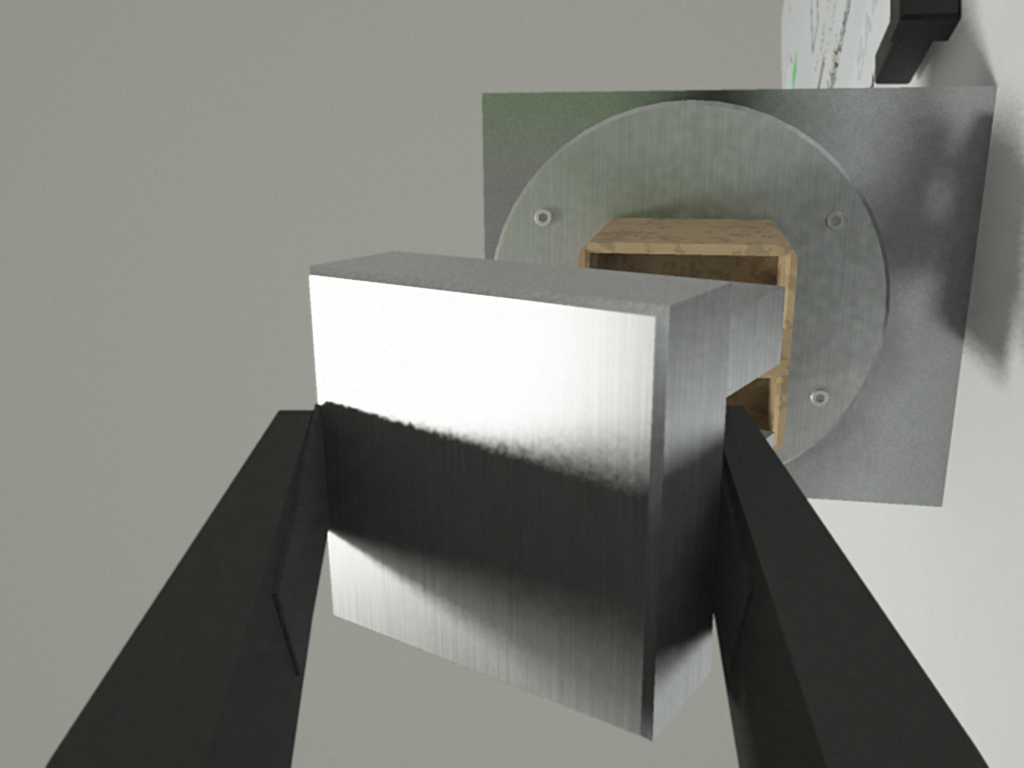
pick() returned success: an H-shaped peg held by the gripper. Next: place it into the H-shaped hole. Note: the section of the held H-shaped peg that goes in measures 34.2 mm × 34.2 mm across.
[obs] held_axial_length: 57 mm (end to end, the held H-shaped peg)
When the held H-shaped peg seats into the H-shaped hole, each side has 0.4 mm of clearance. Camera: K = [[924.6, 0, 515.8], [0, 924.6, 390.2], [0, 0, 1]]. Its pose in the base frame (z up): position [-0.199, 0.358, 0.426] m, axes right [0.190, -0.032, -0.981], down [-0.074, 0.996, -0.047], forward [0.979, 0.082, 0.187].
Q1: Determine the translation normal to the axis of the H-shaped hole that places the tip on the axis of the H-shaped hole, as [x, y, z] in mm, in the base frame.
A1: [0.1, 0.3, -0.2]
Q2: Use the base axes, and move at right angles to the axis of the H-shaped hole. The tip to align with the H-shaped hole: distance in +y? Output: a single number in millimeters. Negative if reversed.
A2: 0.3
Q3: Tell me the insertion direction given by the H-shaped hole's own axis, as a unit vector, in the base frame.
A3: [0.98, -0.21, 0.00]
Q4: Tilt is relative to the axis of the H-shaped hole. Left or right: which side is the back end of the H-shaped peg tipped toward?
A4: Left
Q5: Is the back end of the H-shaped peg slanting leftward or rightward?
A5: It slants leftward.
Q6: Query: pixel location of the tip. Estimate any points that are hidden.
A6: (676, 380)
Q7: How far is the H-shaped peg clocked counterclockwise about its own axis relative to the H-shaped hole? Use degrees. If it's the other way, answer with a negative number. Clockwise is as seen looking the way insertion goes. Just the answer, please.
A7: 0
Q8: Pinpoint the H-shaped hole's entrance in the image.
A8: (681, 349)
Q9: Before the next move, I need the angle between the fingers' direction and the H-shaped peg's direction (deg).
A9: 42°
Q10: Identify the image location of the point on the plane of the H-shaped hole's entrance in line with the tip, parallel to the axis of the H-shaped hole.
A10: (680, 347)
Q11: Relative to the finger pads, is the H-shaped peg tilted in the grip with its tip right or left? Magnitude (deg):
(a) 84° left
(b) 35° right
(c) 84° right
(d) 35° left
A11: b
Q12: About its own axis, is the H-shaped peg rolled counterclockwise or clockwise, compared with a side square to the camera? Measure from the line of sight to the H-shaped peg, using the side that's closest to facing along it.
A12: clockwise
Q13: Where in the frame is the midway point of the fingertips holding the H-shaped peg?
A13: (511, 444)
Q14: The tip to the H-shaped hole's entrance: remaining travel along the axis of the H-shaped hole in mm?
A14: Hard to tell when looking along the axis: roughly 11 to 30 mm. A side view would settle it.
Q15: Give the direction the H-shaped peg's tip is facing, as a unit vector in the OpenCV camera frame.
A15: [0.56, -0.24, 0.79]
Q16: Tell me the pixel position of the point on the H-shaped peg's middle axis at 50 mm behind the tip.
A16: (499, 474)
